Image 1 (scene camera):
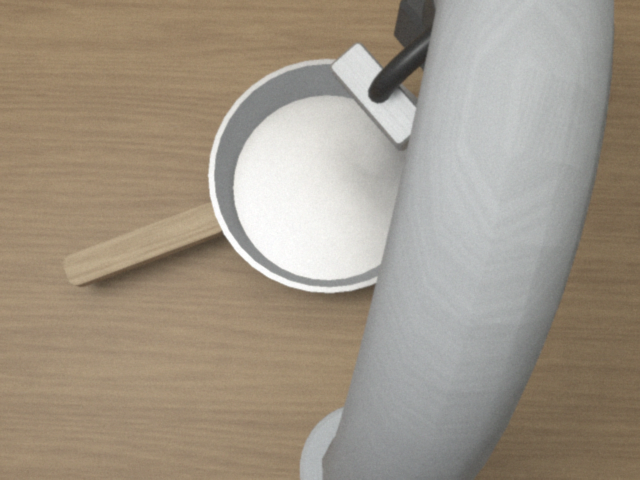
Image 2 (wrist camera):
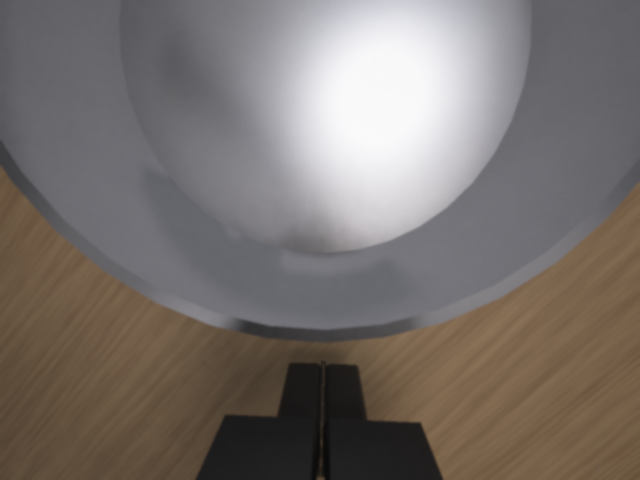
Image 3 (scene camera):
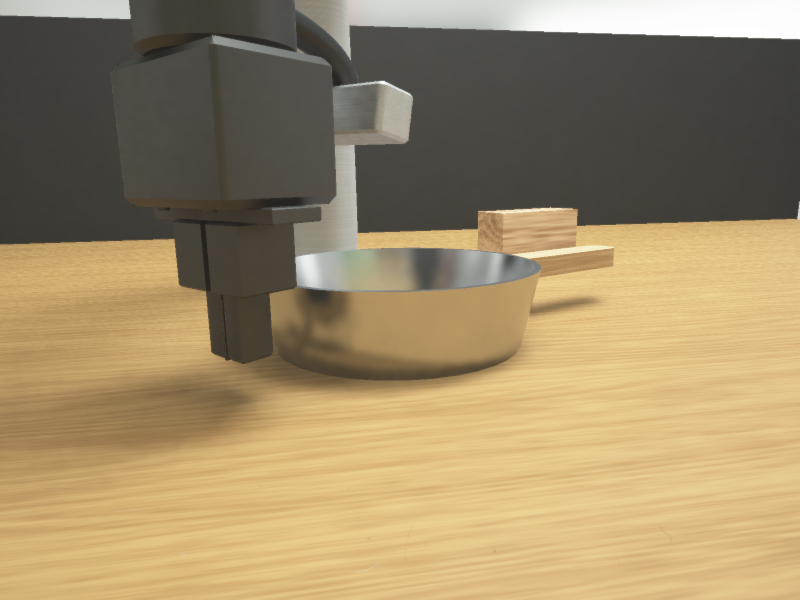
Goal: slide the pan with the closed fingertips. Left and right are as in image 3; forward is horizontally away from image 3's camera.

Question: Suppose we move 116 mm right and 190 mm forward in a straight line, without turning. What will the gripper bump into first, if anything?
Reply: The pan
